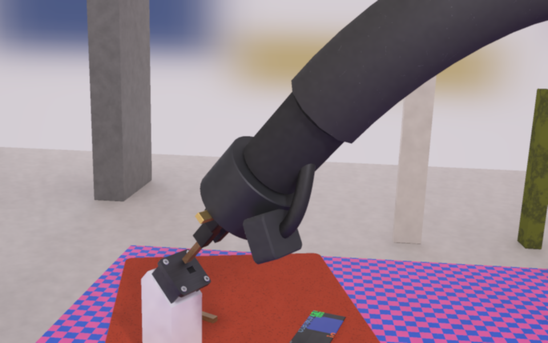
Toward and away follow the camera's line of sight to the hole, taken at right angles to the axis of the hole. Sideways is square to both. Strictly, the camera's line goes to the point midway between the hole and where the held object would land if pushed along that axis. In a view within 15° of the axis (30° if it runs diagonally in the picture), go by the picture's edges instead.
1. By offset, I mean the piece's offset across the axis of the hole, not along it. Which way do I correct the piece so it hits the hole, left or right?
right

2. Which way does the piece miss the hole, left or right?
left

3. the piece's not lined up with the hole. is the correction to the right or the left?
to the right

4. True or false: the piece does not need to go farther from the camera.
True

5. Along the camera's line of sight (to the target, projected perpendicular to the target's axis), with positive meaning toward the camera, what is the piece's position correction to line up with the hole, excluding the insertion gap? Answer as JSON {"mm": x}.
{"mm": 2.8}
